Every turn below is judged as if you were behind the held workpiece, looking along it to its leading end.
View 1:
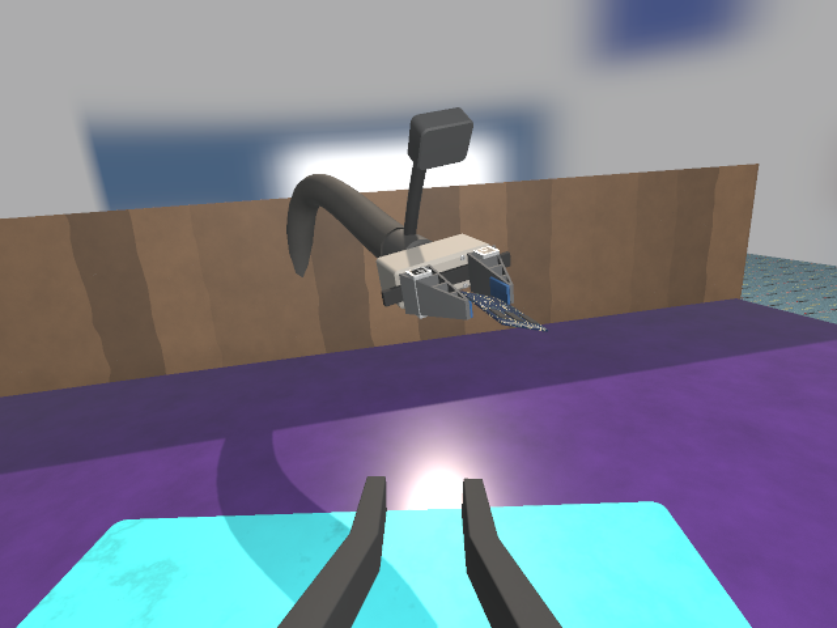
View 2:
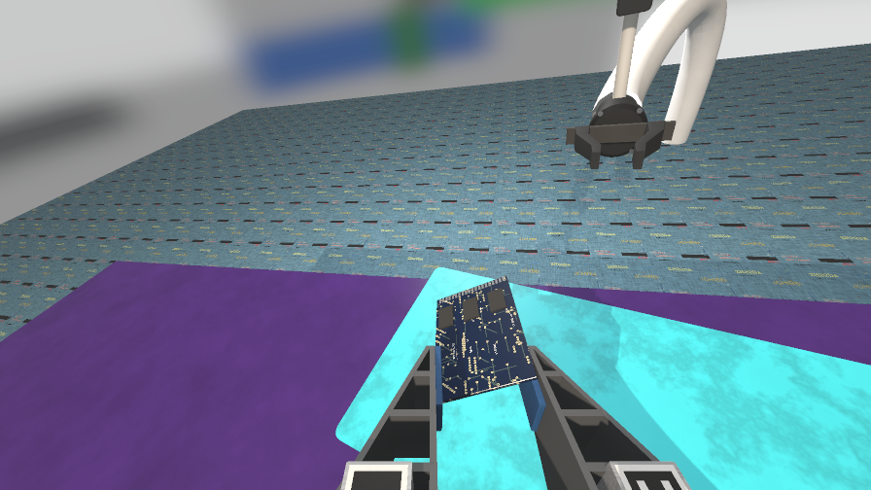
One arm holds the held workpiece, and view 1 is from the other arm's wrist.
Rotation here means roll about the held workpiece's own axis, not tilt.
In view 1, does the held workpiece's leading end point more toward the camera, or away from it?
toward
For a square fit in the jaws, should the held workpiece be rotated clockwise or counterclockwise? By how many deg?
27° clockwise
